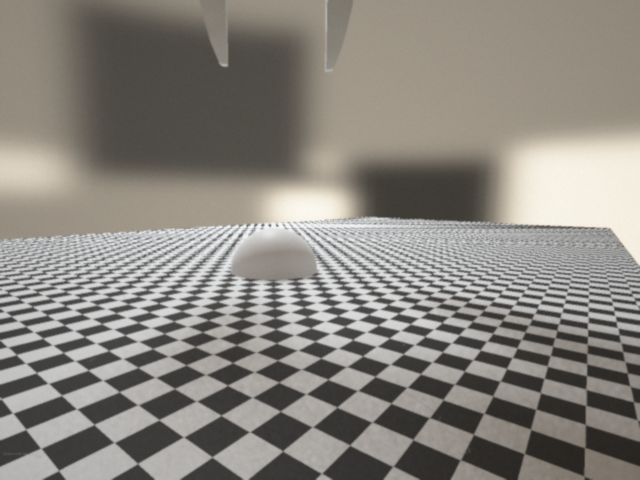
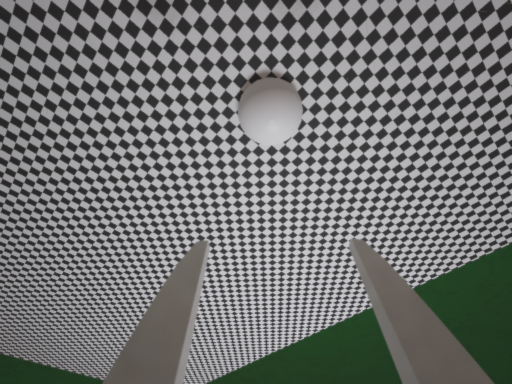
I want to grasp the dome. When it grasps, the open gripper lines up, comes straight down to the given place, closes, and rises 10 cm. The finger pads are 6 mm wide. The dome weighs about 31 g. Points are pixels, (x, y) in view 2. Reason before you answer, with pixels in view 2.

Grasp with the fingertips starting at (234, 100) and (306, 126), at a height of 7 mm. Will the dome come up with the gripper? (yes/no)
Way in: clear.
The fingers overlap it by 22 mm from their tips.
Width at the pads: 55 mm
Once gripped, the pads press on it about 15° from head-on.
Weight: about 31 g
Center of mass: (270, 116), 1 mm horizontally from the middle of where it's gripped
The pads can hold that.
Answer: yes
